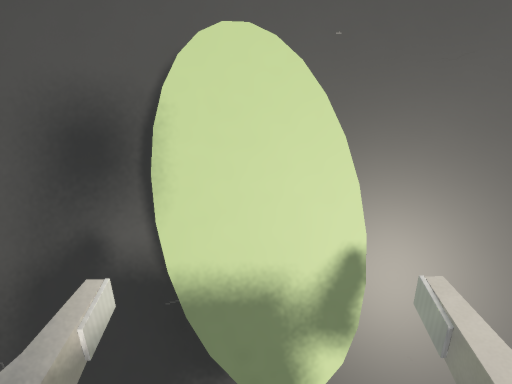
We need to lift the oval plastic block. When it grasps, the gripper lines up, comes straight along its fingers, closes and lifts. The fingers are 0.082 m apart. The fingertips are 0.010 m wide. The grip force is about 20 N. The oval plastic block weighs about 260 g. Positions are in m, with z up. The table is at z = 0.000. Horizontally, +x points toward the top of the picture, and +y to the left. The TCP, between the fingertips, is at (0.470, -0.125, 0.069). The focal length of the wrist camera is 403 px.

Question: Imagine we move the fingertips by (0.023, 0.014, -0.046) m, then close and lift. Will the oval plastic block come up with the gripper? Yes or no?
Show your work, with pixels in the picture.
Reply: Open fingertips: (121, 213) and (332, 210)
Their height above the table: 0.024 m
Way in: a finger hits the oval plastic block at (342, 246).
Answer: No

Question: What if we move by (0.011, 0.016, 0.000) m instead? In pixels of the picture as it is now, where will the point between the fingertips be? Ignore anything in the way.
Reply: (205, 251)

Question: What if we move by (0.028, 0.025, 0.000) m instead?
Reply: (171, 188)

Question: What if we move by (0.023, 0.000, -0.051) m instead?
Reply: (263, 210)
